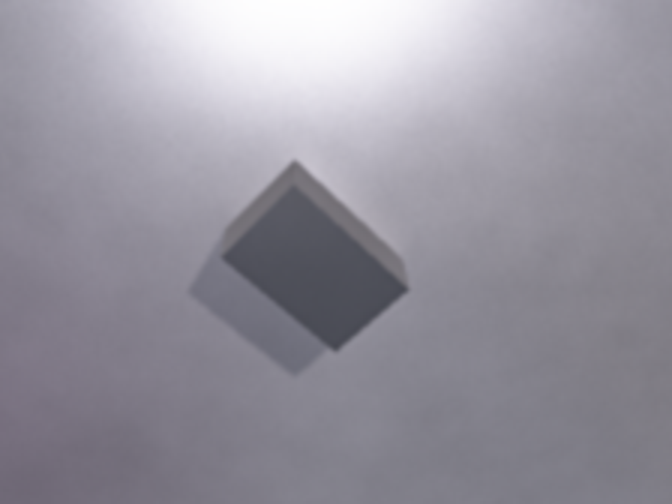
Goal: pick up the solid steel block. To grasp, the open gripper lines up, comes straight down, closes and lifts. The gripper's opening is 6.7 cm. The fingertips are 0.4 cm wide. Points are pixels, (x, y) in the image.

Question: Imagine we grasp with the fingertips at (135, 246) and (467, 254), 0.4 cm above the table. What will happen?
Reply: It's held firmly, and lifts cleanly.
